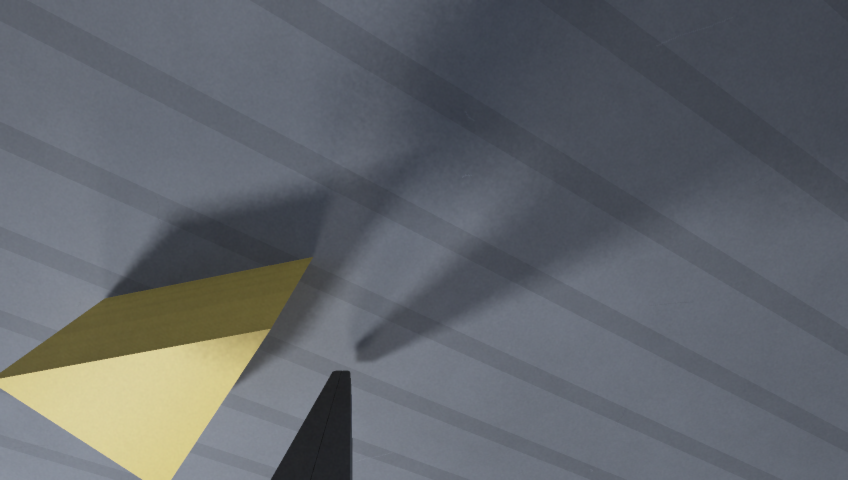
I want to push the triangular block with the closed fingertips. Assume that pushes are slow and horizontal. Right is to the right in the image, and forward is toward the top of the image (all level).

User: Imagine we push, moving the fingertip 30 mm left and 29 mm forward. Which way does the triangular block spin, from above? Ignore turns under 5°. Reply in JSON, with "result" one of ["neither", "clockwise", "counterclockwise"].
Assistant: {"result": "counterclockwise"}

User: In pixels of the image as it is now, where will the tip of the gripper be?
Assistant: [222, 297]

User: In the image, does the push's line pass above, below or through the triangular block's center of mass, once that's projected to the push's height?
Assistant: Above it

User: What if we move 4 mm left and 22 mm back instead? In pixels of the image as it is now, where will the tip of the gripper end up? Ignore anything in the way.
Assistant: [335, 427]

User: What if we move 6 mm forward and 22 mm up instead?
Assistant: [322, 427]

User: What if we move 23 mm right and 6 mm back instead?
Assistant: [417, 391]
